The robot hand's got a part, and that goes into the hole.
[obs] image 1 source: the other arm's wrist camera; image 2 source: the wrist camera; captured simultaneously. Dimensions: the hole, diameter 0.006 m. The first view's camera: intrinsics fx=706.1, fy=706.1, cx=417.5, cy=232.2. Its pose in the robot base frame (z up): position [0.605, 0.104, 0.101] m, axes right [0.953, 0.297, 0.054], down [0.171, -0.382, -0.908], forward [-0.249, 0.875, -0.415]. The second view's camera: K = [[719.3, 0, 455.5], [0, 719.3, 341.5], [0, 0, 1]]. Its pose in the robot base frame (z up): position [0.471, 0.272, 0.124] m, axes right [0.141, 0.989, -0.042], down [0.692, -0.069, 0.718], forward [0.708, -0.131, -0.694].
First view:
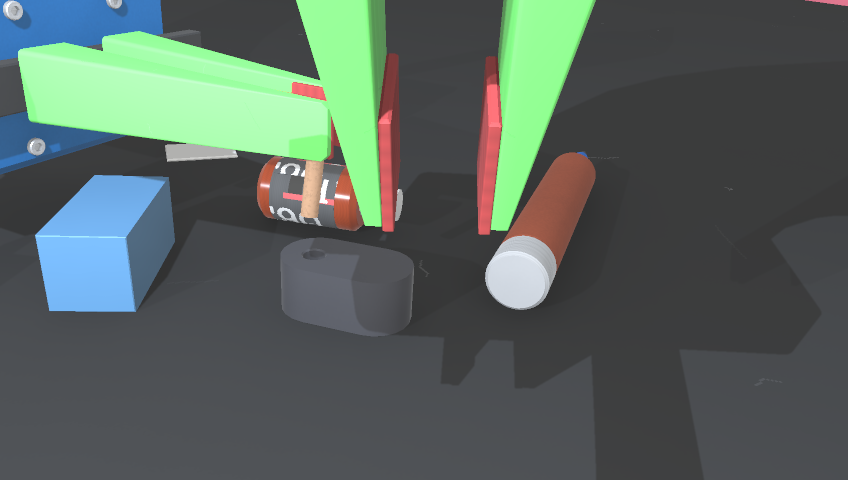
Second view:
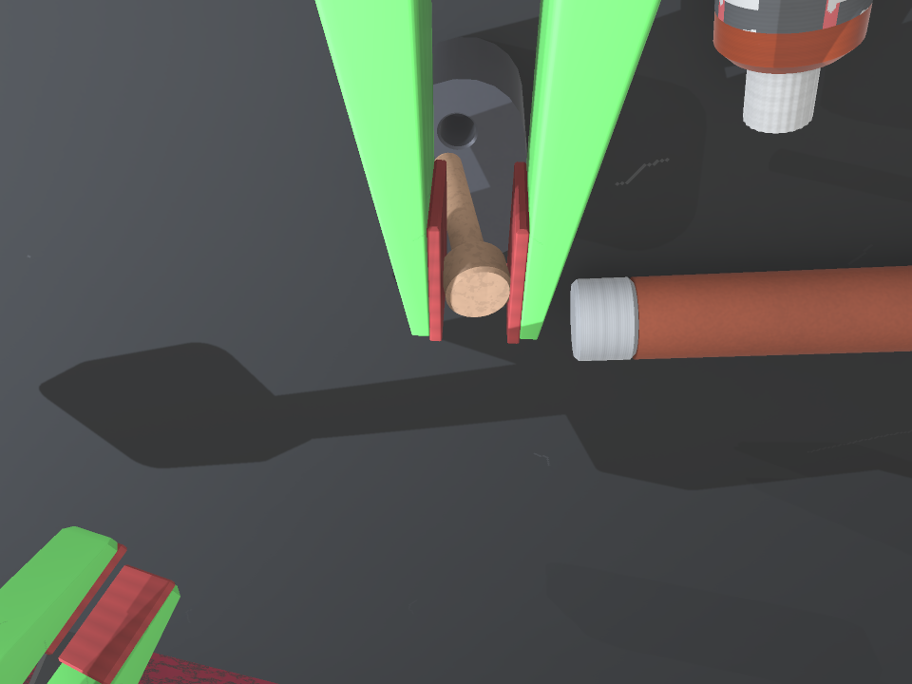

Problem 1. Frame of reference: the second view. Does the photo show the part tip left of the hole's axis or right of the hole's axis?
Left
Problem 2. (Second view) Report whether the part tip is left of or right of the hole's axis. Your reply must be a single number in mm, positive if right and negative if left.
-1.2
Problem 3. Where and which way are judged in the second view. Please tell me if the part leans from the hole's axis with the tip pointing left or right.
Left
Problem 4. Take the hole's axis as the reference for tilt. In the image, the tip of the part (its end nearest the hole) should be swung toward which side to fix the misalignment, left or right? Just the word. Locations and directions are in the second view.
right
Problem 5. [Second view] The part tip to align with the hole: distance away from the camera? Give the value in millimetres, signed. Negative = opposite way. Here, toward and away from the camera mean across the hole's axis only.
+0.6
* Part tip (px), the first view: [309, 215]
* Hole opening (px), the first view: [314, 254]
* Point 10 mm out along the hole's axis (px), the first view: [313, 220]
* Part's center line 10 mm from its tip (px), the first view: [313, 178]
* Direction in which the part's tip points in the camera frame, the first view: [-0.14, 0.96, 0.25]
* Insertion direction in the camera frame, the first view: [-0.05, 0.91, 0.41]
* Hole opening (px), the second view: [457, 131]
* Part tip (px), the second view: [447, 165]
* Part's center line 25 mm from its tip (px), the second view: [473, 270]
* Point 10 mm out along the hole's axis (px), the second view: [454, 164]
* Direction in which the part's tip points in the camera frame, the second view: [-0.15, -0.72, 0.68]
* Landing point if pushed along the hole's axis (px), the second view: [450, 127]
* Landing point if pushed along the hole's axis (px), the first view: [309, 255]
